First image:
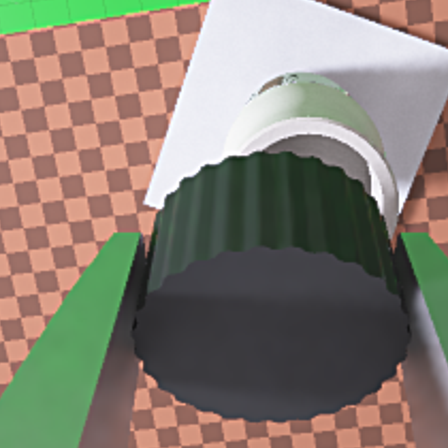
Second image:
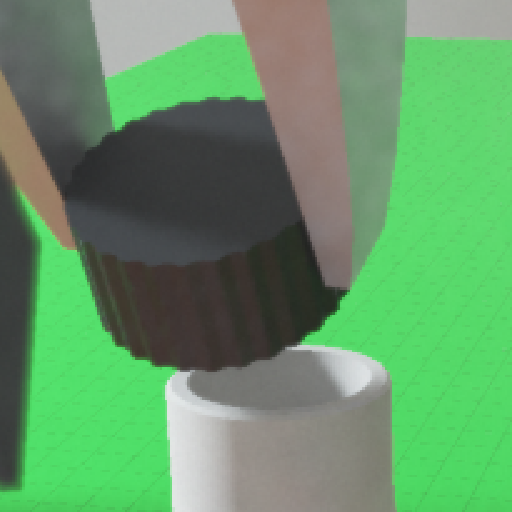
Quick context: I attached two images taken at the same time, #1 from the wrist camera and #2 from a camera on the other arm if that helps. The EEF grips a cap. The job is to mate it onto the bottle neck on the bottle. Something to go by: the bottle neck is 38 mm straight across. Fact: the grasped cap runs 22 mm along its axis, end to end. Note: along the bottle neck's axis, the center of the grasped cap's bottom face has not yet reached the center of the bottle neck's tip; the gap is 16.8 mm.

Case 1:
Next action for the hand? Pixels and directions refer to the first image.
Swing the cap's rear end 25 deg to the near side, pivoting on its leading end. Move the cap 7.8 mm right and 2.5 mm to the near side. Then slide it straight on.
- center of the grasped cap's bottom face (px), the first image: (269, 245)
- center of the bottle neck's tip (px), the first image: (308, 207)
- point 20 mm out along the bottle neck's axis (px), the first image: (312, 237)
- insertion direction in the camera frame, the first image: [0.05, -0.18, 0.98]
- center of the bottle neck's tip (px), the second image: (279, 377)
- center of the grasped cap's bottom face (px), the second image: (225, 282)
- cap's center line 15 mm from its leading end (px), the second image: (207, 212)
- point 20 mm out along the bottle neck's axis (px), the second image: (274, 263)
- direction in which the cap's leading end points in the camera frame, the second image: [0.11, 0.71, 0.70]
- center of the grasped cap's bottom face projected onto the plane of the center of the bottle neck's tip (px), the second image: (230, 378)
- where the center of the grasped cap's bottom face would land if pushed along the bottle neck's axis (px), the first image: (271, 219)
